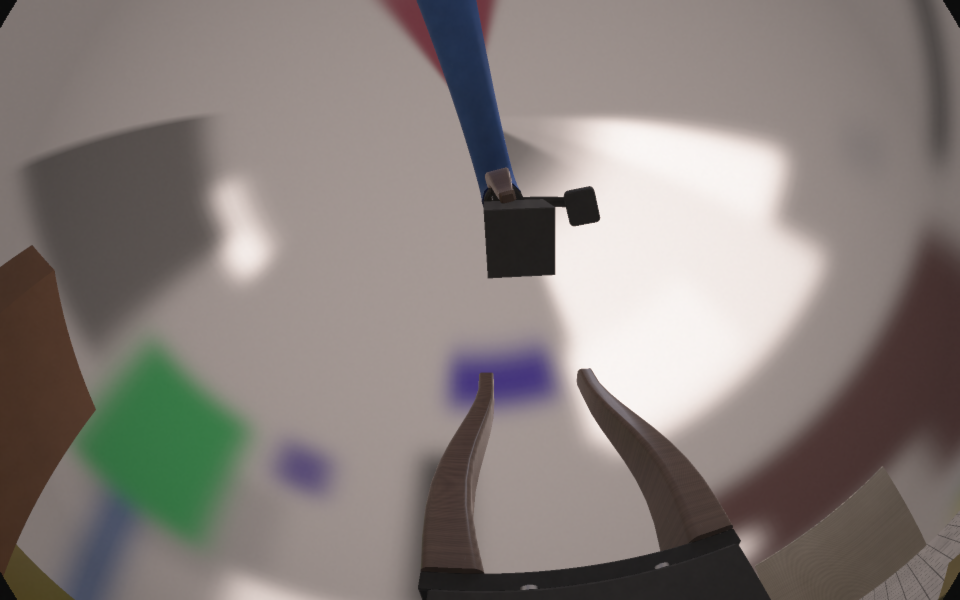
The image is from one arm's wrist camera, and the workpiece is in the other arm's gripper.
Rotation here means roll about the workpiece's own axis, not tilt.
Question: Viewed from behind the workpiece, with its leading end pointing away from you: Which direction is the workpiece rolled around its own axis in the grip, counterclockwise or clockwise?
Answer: Counterclockwise
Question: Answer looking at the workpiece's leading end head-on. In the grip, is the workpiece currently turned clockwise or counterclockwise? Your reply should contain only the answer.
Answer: Clockwise
